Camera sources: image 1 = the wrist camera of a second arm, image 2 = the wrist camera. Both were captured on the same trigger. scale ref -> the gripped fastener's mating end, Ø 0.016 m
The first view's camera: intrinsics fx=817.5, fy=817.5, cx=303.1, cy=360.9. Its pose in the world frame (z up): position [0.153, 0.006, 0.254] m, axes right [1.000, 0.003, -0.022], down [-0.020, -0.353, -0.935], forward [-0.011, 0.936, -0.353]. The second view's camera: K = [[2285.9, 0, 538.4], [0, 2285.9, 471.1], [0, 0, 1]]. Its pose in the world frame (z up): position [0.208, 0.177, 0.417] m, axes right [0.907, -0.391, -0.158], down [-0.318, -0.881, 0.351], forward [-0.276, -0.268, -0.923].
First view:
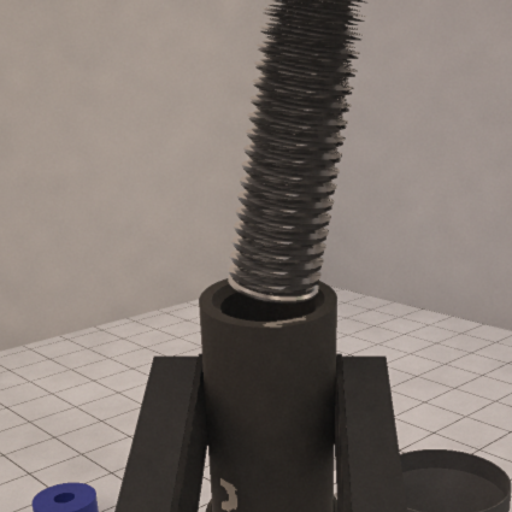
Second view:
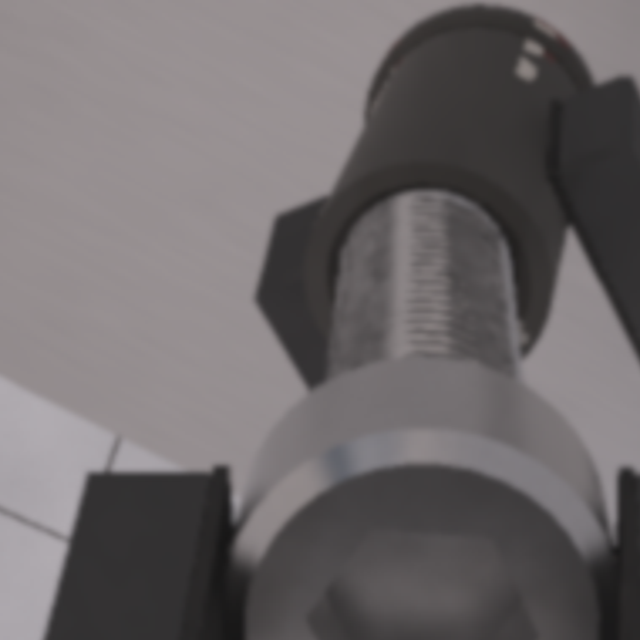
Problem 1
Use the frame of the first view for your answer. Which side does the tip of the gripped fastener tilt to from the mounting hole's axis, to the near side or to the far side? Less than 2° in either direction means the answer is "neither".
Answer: neither
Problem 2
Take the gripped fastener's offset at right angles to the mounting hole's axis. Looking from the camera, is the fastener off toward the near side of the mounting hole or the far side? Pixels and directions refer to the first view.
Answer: Far side
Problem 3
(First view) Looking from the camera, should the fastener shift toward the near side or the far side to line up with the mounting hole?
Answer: Near side
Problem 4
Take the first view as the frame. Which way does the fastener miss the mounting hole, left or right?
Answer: right
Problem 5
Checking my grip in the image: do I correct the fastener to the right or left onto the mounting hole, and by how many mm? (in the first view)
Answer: Left, 1 mm
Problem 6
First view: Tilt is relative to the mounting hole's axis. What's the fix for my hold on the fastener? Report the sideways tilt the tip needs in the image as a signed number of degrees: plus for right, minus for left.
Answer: 9°
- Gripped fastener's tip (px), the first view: (272,287)
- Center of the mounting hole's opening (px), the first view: (268,297)
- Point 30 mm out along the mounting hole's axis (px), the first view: (264,116)
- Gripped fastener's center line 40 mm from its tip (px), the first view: (310,39)
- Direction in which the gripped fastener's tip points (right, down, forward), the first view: [-0.16, 0.89, 0.43]
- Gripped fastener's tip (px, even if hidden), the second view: (426,270)
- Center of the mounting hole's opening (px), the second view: (428,281)
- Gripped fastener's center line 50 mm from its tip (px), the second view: (424,467)
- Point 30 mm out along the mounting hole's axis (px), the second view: (380,419)
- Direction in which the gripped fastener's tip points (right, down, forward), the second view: [-0.04, -0.37, 0.93]
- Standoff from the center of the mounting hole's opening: 1 mm
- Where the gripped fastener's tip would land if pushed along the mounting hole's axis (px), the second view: (428,264)
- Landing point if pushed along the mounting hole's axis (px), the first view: (272,294)
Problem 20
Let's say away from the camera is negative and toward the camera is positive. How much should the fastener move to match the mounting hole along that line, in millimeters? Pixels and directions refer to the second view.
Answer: -2 mm
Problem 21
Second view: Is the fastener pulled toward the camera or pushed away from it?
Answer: pulled
